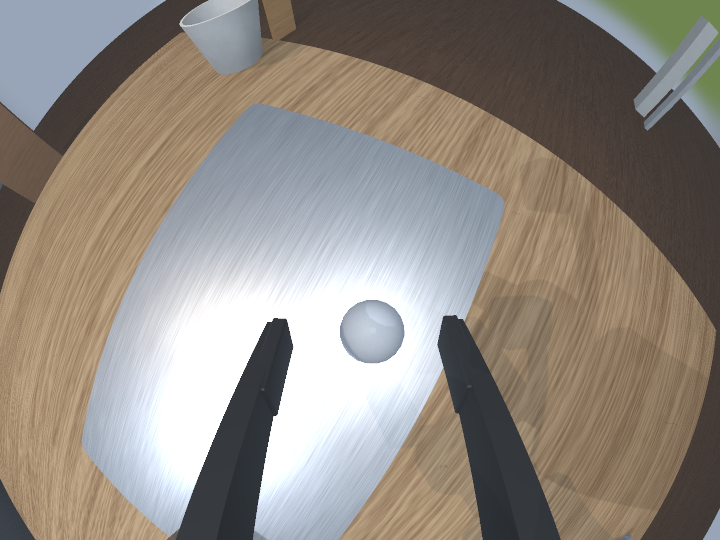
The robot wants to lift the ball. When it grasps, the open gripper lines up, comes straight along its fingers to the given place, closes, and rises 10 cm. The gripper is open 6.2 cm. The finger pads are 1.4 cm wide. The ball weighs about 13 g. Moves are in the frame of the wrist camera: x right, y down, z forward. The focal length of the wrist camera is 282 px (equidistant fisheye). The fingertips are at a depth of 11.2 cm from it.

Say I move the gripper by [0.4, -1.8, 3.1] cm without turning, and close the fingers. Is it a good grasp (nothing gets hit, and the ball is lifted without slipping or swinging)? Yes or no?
No

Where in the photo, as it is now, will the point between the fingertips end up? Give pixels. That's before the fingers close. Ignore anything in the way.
[371, 284]

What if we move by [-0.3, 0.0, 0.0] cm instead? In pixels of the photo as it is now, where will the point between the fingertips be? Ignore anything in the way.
[356, 333]

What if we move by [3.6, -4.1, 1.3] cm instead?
[443, 237]

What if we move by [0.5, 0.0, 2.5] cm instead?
[373, 322]

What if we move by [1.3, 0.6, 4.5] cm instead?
[385, 326]
